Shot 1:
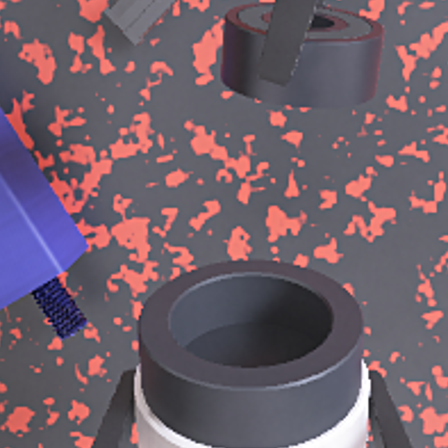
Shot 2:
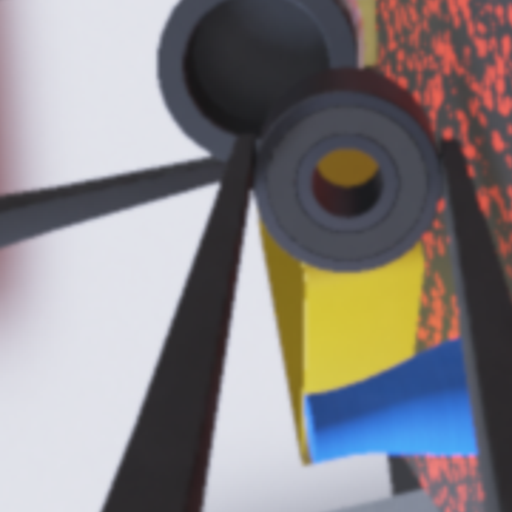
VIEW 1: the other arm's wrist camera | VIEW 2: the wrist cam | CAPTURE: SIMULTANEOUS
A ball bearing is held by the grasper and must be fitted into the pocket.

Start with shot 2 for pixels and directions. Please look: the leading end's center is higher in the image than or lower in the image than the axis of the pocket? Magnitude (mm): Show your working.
Leading end at (347,153), pocket at (257,65)
Gap along the axis ≈ 41.8 mm
Pushed straight in, it lands at (348,94)
Its miss has a component of 29.4 px down in the image
Scale that way ≈ 4.61 px/mm
Offset = 29.4 / 4.61 = 6.4 mm
=> 6.4 mm lower
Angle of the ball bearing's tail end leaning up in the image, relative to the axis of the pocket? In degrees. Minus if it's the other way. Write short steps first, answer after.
Leading end at (347,153)
10 mm back along its center line: (347,177)
If it were straight, that would be at (347,172)
The difference has a component of 5.6 px down in the image
At about 6.07 px/mm, that's 5.6 / 6.07 = 0.9 mm
Its tail end leans asin(0.9 / 10) = 5° that way, so its leading end points up in the image
=> -5
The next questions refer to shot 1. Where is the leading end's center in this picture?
(298,81)
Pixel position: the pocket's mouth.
(250,315)
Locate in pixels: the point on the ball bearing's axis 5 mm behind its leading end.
(300,57)
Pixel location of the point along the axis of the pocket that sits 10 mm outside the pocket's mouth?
(250,270)
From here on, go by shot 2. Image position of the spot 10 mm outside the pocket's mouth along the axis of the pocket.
(252,75)
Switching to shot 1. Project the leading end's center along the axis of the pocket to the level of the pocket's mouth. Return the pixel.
(296,267)
